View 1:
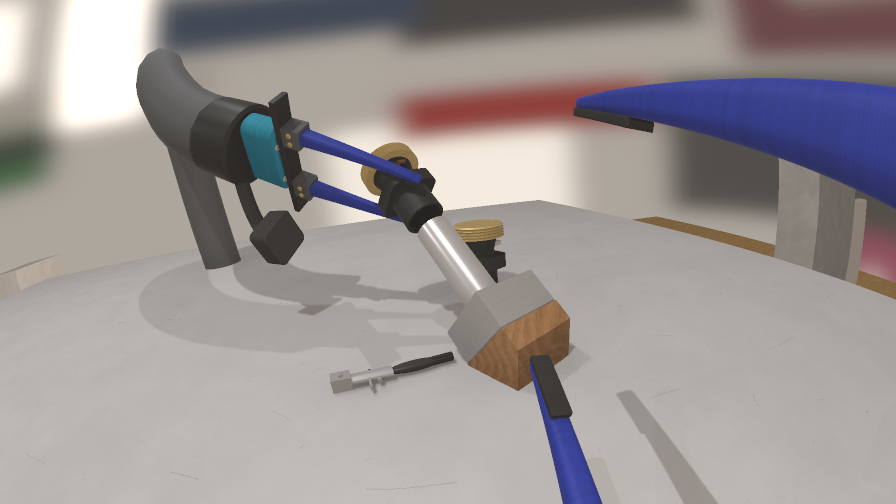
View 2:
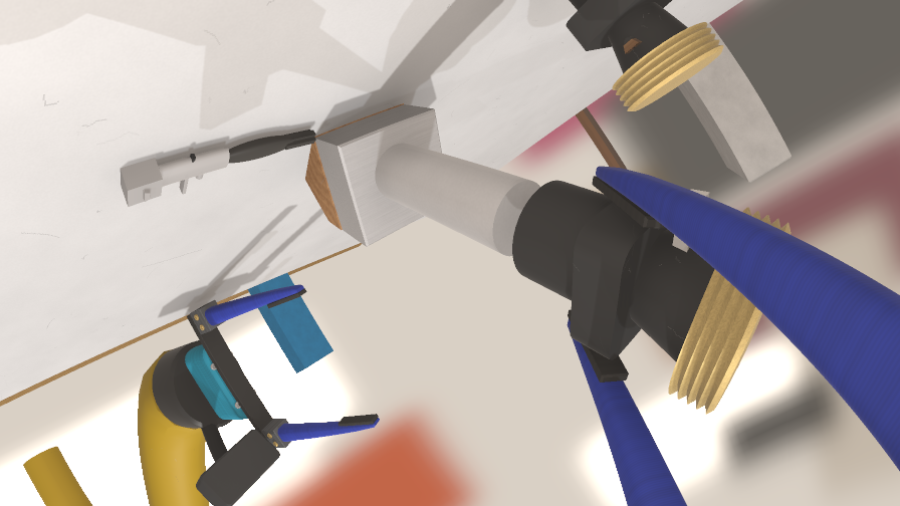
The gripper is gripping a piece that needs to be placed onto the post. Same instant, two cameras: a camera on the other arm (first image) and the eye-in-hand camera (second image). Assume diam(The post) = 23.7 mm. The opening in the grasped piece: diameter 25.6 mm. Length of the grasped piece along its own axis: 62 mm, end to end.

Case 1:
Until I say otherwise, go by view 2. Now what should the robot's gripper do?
It's lined up and straight, so push it straight on.
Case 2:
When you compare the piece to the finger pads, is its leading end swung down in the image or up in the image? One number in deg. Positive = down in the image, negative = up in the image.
0
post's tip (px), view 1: (432, 228)
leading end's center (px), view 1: (425, 218)
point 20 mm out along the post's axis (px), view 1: (418, 208)
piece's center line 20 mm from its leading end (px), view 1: (411, 200)
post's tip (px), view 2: (520, 219)
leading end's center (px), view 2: (546, 229)
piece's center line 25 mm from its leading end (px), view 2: (622, 262)
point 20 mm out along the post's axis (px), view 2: (575, 241)
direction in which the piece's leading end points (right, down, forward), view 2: [-0.63, -0.35, 0.69]
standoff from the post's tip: 10 mm
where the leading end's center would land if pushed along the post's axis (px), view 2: (520, 219)
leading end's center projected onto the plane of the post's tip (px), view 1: (432, 228)
